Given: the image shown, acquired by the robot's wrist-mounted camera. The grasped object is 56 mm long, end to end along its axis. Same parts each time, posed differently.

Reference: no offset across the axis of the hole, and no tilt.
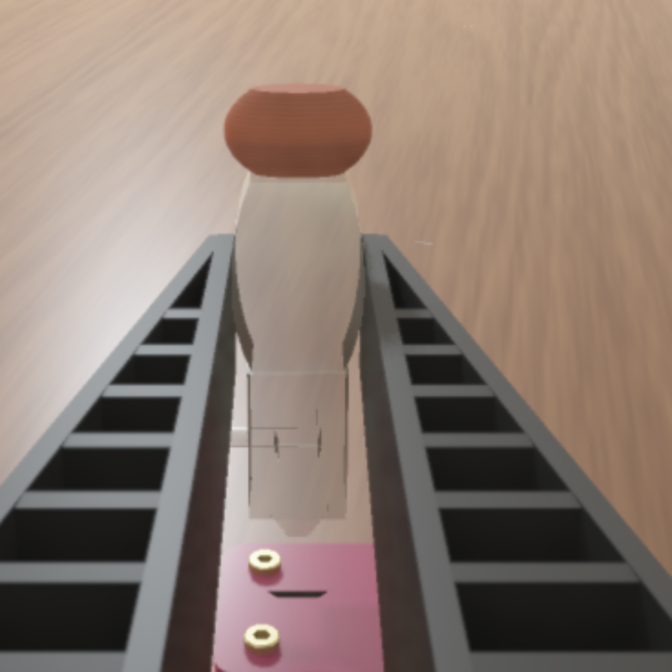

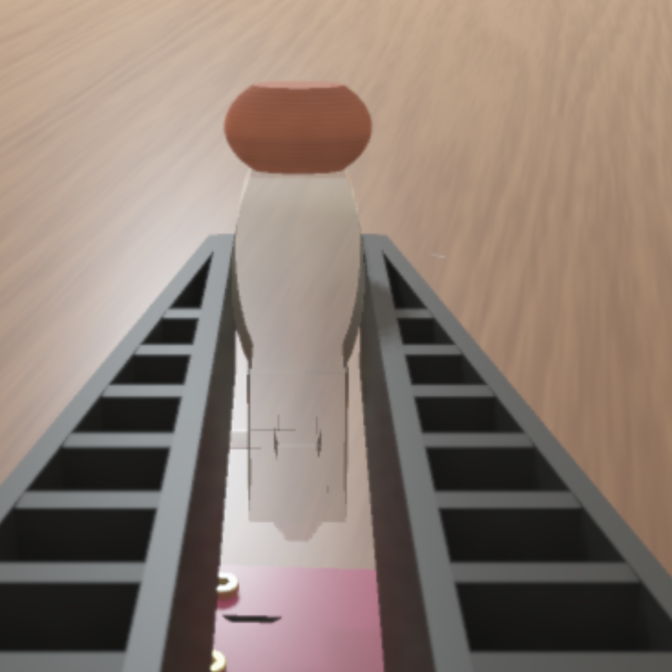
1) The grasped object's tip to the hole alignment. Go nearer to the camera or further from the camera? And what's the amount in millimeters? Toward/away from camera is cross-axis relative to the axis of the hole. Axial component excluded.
Nearer, 1.3 mm

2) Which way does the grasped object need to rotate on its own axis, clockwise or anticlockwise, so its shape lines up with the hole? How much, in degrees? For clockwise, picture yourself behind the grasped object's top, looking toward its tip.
Clockwise, 3°

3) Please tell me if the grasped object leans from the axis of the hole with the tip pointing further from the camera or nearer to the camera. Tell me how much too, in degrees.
Nearer, 3°

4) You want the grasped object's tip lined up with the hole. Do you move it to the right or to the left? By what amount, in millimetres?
Left, 5.7 mm

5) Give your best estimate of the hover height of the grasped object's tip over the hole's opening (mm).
10.3 mm

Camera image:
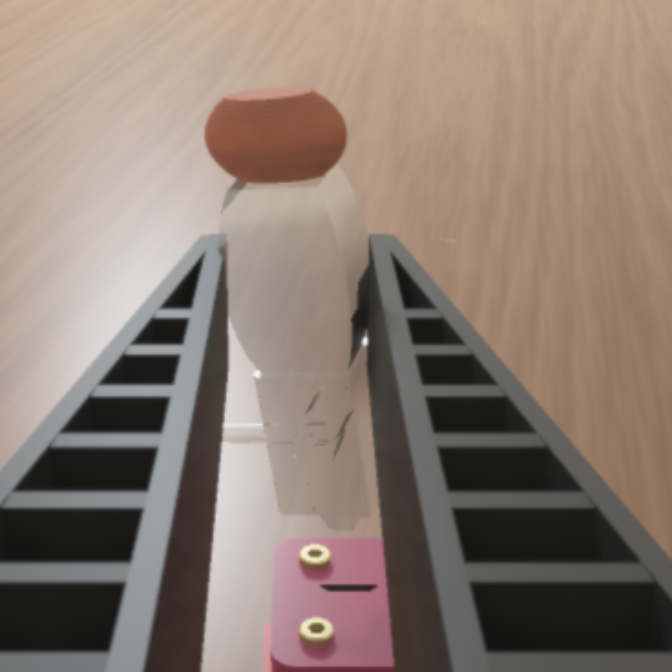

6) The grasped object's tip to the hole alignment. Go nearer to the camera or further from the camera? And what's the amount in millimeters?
Further, 2.4 mm

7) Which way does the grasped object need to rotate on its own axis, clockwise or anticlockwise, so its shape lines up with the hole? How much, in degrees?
Anticlockwise, 17°

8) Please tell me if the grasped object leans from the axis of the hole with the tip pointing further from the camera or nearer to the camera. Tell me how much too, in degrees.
Further, 2°

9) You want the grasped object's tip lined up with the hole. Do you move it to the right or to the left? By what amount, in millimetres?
Right, 1.1 mm

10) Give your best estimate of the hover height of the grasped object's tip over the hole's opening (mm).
10.2 mm

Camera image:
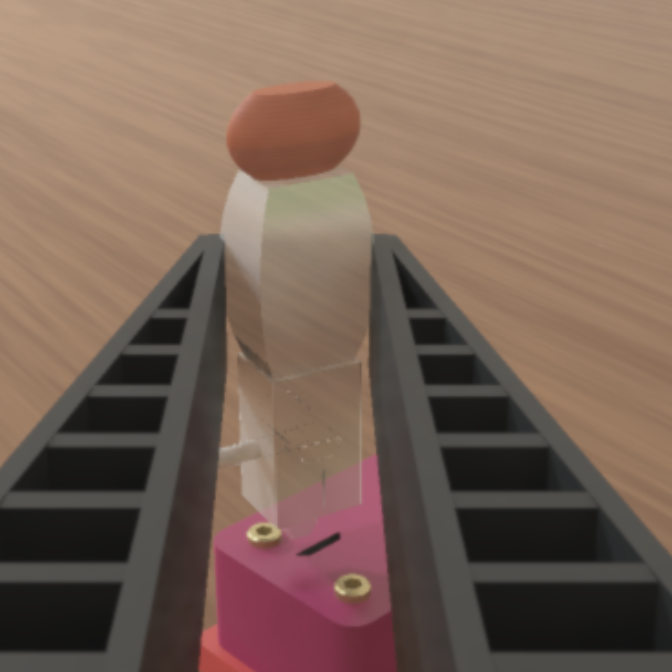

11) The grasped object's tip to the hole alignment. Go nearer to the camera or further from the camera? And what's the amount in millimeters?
Further, 2.2 mm

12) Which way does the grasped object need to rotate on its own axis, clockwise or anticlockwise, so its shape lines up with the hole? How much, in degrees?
Anticlockwise, 15°

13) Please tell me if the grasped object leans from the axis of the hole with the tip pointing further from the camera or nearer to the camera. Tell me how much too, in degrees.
0°

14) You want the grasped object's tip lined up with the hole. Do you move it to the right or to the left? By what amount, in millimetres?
Right, 2.4 mm

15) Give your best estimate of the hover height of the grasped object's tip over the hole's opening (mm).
2.8 mm

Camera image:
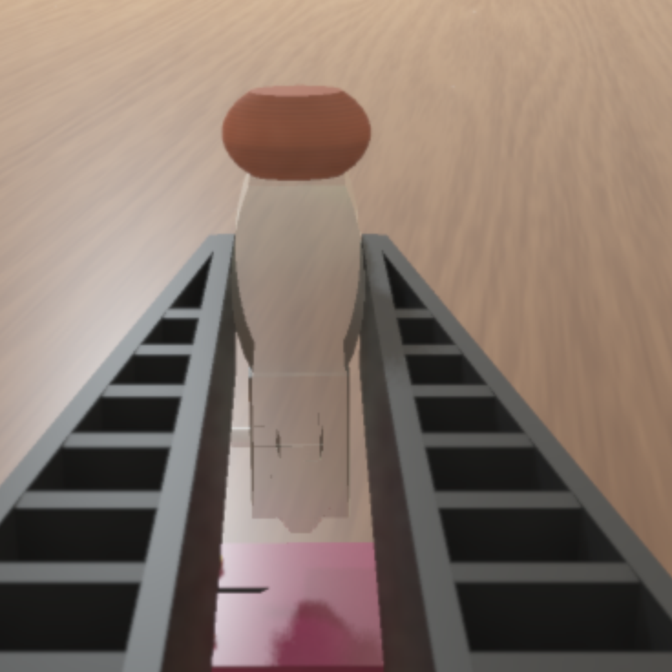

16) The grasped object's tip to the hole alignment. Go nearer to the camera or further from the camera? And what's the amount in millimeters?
Nearer, 5.7 mm

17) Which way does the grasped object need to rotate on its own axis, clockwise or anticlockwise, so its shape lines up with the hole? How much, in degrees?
0°

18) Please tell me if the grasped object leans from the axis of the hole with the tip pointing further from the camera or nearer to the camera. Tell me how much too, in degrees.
Further, 5°

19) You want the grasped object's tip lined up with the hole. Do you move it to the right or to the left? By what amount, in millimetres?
Left, 7.7 mm

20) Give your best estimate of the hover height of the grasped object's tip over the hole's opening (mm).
4.5 mm

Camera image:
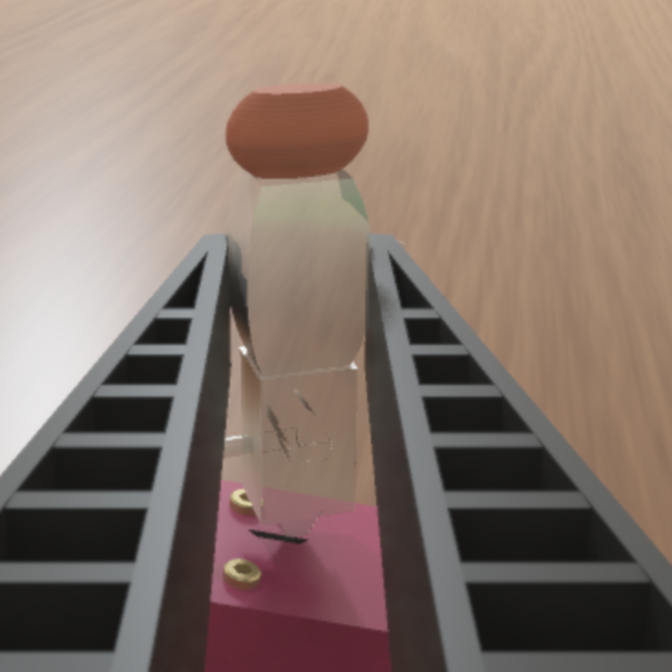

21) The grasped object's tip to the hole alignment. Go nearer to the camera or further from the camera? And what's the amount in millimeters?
Nearer, 0.7 mm

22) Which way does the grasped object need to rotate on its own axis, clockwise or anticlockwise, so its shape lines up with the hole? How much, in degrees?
Clockwise, 17°

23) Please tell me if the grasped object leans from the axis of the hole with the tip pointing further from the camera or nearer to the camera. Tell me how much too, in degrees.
Further, 2°

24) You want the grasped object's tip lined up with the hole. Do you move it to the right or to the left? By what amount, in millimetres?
Left, 2.3 mm

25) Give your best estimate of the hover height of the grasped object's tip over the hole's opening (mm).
0.5 mm

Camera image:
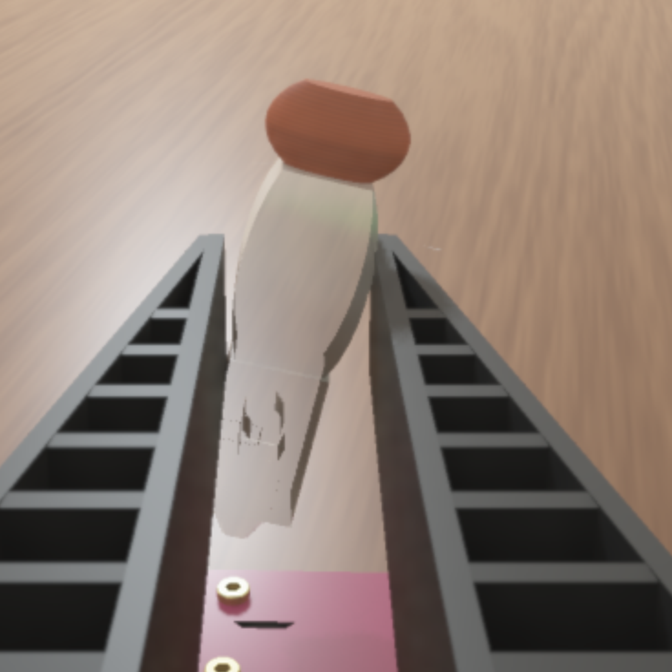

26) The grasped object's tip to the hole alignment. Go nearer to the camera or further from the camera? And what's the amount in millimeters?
Nearer, 1.8 mm

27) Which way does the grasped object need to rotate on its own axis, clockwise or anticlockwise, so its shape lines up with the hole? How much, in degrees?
Clockwise, 2°

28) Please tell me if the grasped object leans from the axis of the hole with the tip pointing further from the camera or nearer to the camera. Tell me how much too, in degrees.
Nearer, 4°

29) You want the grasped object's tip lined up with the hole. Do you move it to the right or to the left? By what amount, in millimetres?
Right, 3.5 mm

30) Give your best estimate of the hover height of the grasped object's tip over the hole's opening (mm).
11.7 mm

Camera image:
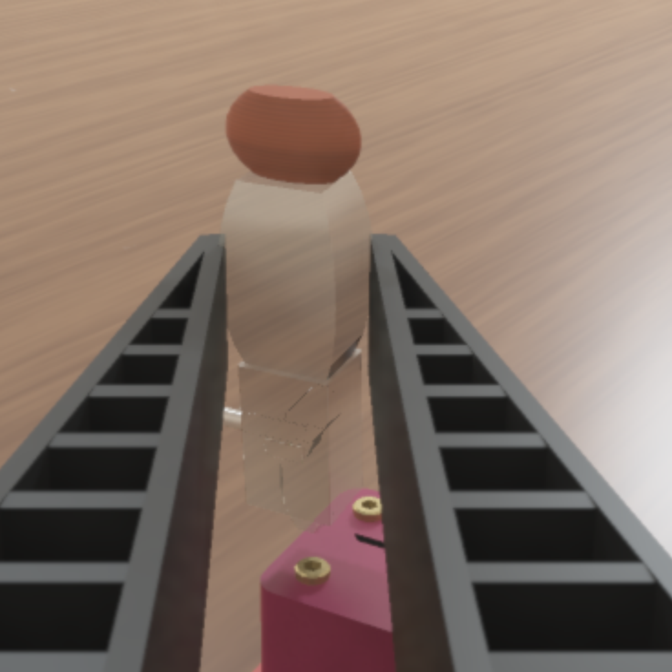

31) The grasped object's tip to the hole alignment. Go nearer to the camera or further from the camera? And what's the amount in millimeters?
Further, 1.7 mm

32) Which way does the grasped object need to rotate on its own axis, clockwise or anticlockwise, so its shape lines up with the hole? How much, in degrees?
Clockwise, 2°

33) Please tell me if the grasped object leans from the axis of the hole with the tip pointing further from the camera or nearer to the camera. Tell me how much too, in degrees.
Further, 3°

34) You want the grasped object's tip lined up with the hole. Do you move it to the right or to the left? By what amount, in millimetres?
Right, 9.2 mm

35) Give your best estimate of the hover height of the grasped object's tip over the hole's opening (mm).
2.9 mm
